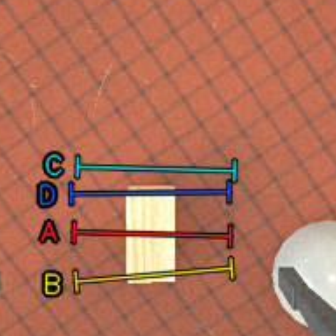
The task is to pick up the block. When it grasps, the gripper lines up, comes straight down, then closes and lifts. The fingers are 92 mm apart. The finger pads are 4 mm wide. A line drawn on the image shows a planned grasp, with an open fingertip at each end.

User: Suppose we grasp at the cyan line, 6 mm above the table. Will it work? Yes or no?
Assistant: No
